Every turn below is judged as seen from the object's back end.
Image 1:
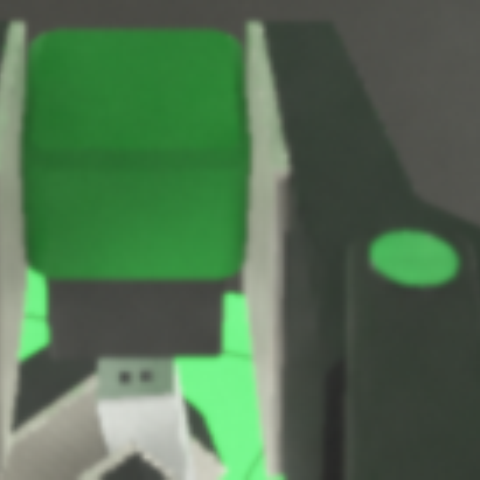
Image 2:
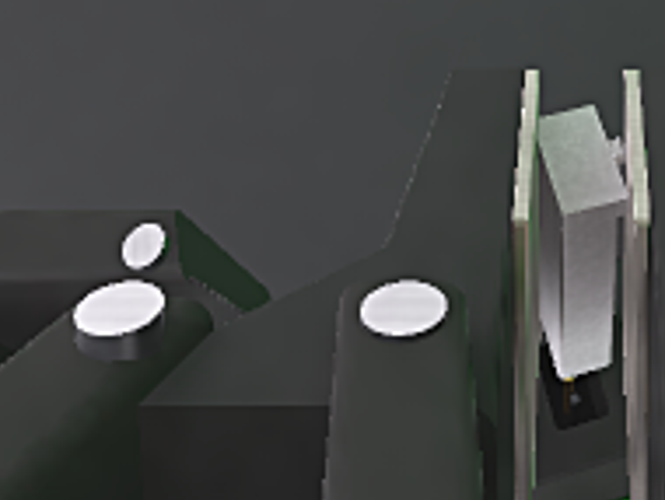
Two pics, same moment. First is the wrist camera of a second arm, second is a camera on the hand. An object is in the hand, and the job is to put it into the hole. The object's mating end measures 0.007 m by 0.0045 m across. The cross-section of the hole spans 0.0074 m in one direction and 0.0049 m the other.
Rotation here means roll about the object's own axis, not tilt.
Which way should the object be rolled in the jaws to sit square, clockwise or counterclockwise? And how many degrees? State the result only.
17.4 degrees clockwise
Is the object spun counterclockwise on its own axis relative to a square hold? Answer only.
Yes
